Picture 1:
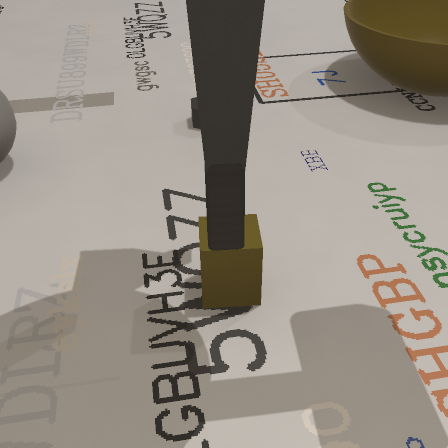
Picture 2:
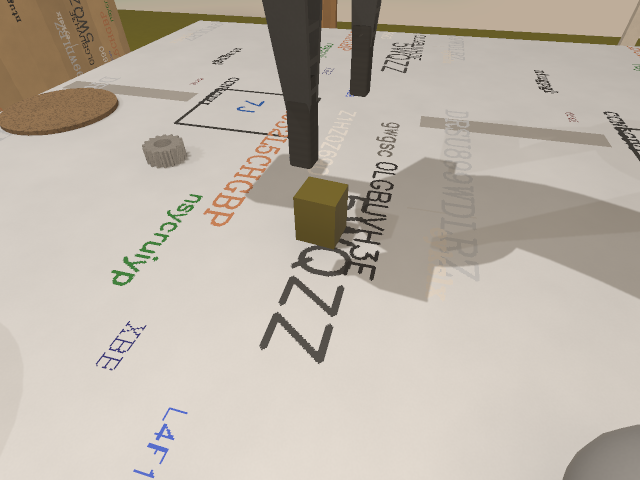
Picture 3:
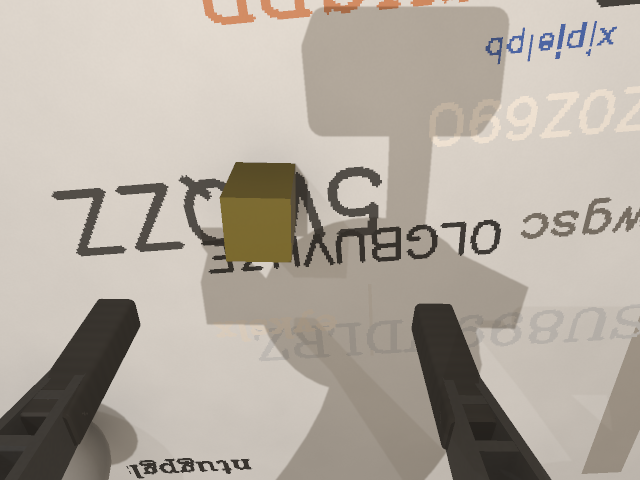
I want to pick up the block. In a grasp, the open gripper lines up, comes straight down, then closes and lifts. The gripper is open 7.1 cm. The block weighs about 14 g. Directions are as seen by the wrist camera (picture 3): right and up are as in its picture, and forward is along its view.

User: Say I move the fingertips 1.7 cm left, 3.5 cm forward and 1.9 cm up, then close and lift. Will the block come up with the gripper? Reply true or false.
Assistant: true
